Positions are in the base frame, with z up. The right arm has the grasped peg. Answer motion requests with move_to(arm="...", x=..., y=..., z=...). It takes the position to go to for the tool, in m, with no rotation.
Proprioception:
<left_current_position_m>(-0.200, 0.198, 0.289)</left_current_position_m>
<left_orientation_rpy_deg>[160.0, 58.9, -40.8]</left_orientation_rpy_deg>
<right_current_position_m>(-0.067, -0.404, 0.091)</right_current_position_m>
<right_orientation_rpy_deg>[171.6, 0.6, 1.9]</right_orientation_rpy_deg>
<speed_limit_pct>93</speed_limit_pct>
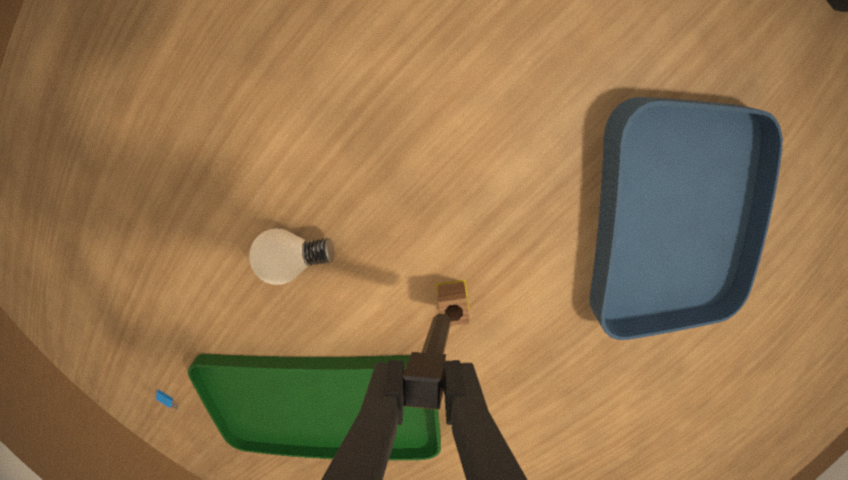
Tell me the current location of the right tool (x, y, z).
(-0.067, -0.404, 0.091)
